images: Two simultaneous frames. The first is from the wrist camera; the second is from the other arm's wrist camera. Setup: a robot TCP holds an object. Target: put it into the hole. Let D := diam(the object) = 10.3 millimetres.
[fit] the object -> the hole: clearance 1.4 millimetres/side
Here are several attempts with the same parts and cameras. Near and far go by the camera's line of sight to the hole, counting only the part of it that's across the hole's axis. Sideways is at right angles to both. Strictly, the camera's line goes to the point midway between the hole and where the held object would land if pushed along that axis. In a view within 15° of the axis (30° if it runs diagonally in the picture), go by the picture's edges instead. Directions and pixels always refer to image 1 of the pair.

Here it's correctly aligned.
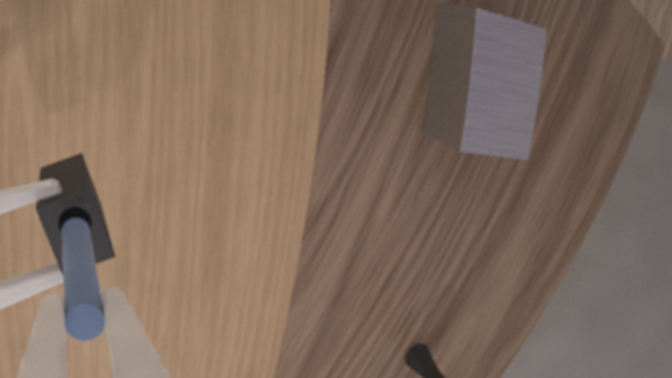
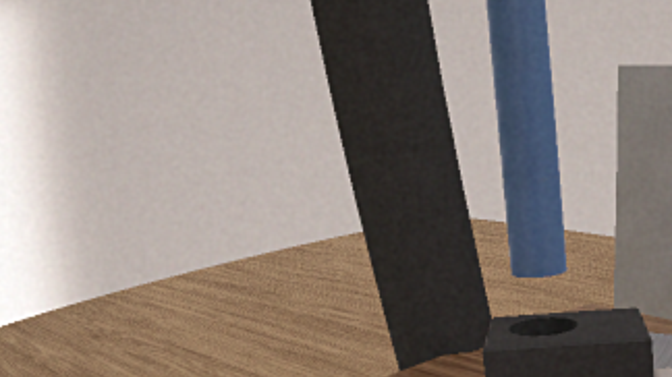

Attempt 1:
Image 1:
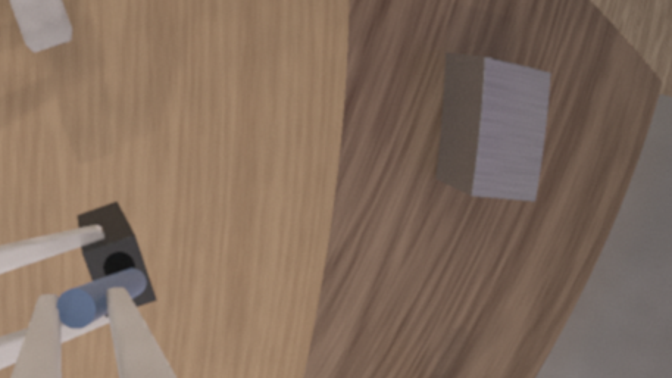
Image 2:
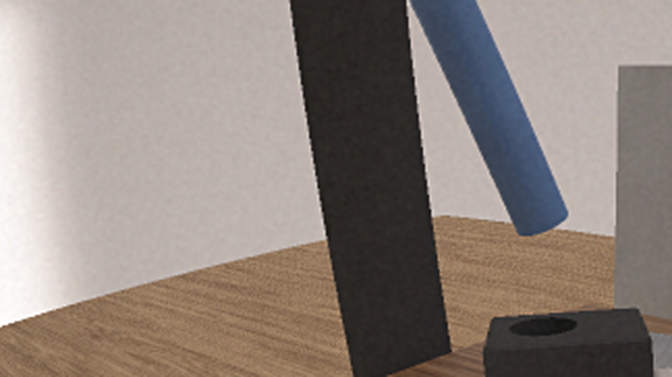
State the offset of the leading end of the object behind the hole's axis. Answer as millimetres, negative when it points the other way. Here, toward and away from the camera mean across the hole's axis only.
+1.4
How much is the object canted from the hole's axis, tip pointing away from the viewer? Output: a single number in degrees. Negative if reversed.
+18
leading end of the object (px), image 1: (132, 282)
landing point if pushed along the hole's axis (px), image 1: (127, 267)

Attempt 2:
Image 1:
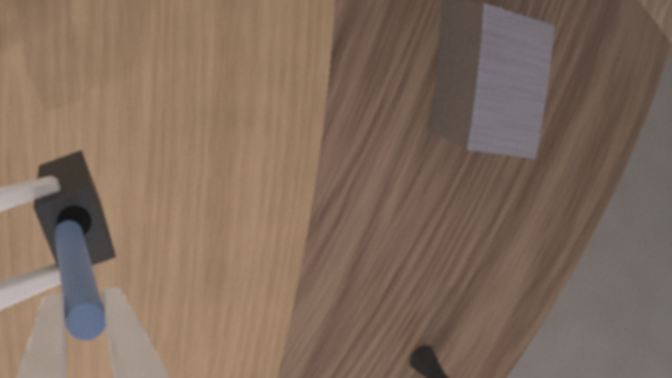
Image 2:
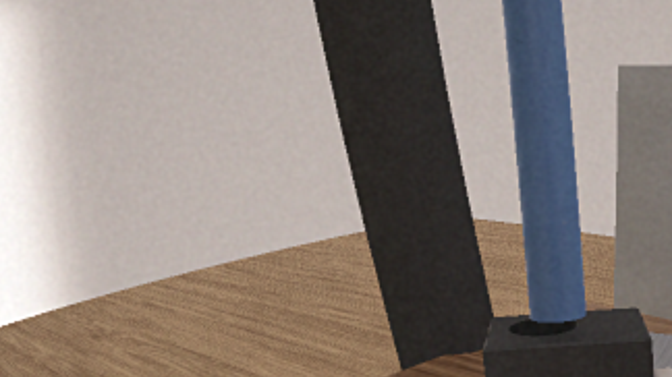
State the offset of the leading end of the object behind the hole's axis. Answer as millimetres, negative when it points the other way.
+3.7
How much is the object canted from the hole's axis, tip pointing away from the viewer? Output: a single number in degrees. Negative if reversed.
+1
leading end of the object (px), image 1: (68, 234)
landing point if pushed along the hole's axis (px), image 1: (68, 231)

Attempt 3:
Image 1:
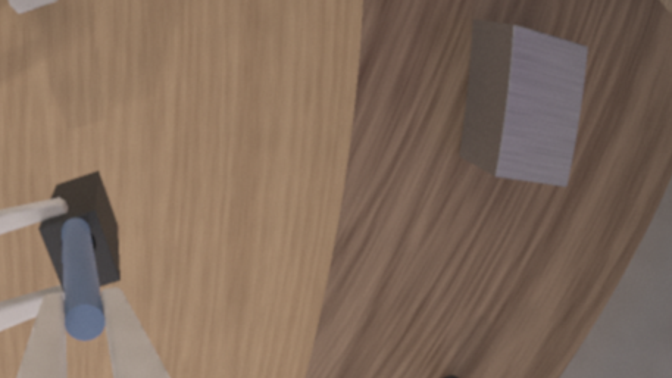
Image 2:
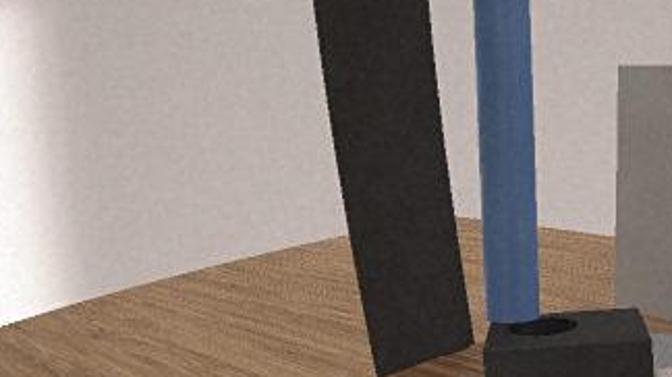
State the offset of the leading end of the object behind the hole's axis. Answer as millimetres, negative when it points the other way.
-5.4
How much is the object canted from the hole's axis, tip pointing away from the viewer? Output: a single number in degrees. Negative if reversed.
0
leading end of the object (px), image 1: (75, 231)
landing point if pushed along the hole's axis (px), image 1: (76, 229)
